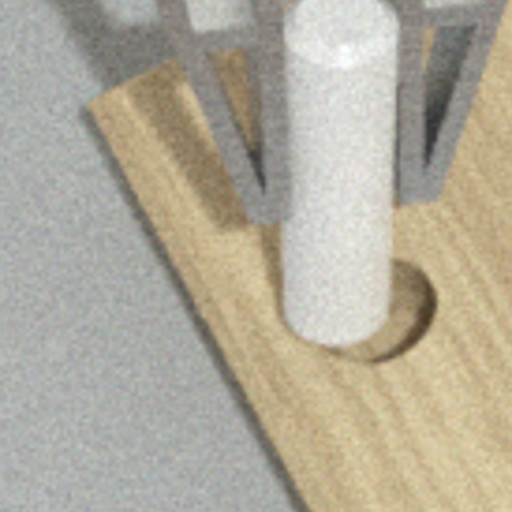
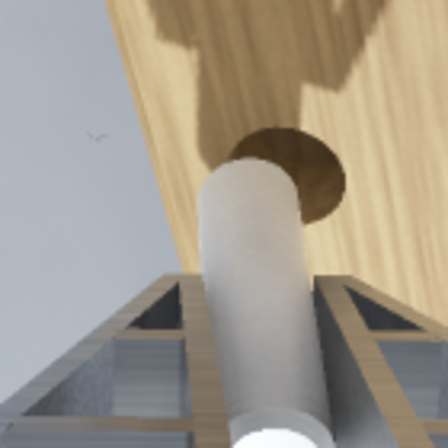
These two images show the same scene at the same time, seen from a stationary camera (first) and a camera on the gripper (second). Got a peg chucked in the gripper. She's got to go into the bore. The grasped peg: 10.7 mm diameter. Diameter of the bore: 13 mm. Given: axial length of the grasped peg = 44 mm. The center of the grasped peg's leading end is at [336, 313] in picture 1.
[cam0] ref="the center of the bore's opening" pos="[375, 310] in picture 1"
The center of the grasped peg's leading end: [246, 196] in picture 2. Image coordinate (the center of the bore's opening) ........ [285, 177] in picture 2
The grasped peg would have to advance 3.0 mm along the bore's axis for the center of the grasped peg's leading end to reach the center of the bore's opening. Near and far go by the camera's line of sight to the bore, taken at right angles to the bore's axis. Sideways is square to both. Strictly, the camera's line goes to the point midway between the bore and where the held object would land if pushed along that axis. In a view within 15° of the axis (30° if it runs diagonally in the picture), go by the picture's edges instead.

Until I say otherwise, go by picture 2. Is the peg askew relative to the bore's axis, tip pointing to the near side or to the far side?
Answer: Far side
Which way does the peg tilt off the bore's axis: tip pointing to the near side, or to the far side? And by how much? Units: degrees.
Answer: Far side, 9°
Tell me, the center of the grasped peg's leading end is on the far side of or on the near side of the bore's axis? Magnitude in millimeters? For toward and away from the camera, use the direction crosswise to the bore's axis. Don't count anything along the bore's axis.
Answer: Far side, 1.7 mm
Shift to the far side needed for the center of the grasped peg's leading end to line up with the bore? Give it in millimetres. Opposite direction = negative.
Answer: -1.7
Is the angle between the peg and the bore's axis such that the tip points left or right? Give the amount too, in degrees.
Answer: Left, 13°
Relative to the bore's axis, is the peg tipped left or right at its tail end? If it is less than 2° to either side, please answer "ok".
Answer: Right
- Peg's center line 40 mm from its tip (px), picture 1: [340, 43]
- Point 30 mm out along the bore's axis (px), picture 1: [308, 156]
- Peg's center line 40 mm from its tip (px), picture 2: [270, 438]
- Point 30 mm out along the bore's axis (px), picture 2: [225, 365]
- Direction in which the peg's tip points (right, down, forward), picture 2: [-0.01, -0.55, 0.83]
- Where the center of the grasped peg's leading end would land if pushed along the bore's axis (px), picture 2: [252, 179]
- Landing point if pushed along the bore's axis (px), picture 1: [343, 327]
